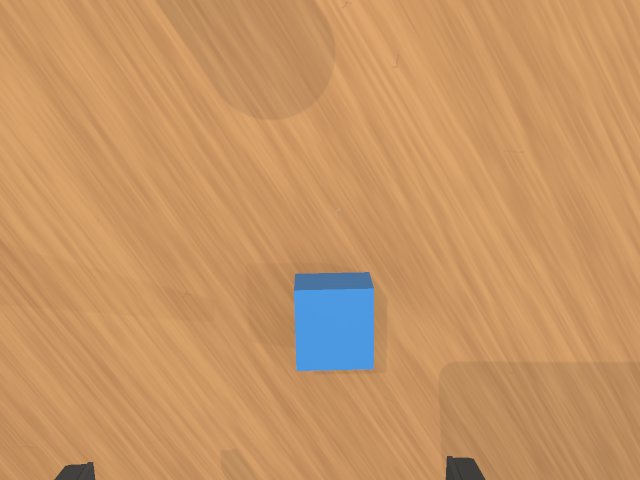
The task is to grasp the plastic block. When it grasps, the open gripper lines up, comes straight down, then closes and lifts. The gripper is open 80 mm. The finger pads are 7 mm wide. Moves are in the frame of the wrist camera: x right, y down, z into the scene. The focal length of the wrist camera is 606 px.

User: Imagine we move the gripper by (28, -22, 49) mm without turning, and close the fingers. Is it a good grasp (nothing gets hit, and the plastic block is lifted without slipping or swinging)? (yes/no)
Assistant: yes

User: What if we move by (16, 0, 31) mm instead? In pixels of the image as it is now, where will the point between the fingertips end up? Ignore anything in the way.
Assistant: (337, 429)

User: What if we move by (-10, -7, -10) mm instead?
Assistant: (218, 457)
